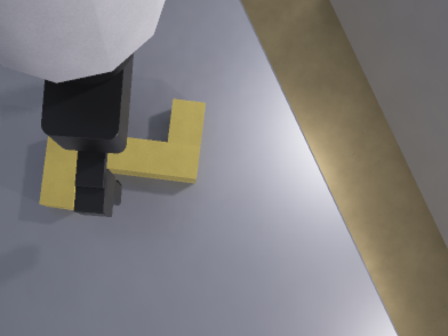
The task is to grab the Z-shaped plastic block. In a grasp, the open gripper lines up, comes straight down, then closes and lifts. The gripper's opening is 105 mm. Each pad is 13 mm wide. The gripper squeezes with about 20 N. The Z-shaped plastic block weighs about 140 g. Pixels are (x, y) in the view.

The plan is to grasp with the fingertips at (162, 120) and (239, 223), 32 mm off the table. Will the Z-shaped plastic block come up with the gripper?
No.
